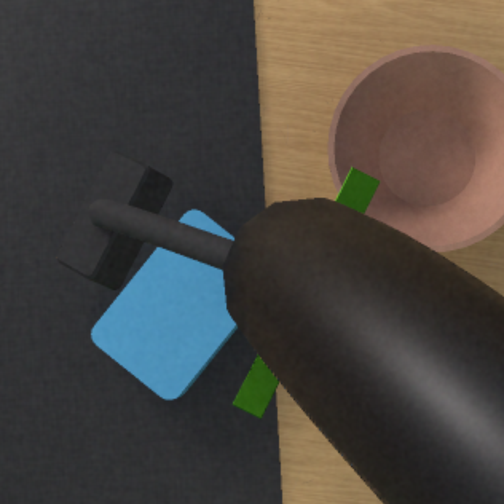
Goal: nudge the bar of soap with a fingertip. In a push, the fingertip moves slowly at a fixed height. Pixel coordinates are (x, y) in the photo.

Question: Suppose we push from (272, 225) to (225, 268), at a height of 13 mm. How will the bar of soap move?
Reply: It slides along with almost no turn.
